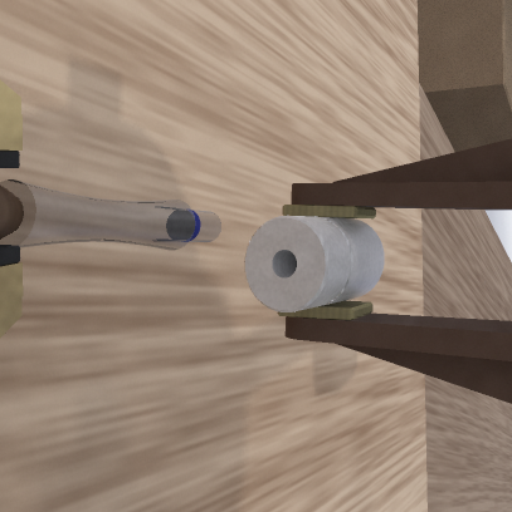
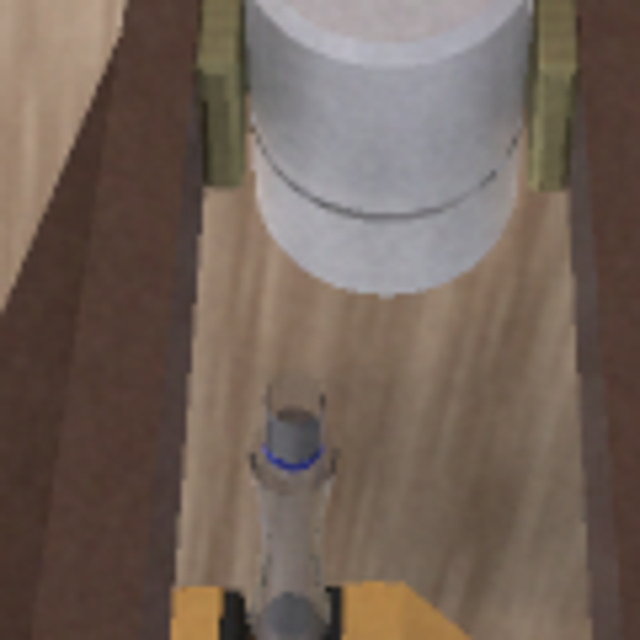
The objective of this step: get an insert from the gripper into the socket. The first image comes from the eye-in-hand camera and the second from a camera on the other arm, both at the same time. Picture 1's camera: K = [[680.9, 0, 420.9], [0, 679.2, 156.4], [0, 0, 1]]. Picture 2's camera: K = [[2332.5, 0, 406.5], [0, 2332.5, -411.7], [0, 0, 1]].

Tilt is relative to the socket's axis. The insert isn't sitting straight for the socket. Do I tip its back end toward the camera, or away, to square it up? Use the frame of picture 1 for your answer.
Away
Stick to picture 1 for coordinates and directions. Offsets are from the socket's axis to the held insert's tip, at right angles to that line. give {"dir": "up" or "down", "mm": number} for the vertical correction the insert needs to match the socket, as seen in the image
{"dir": "down", "mm": 6}
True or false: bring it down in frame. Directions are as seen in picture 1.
True
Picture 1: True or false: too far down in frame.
False
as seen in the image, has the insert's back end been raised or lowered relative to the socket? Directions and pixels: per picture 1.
it's been raised.
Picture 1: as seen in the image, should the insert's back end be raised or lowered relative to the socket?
it should be lowered.
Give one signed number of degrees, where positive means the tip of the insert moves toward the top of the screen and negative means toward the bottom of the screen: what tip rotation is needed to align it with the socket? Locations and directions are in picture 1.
1.5
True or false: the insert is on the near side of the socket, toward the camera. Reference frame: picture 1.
True
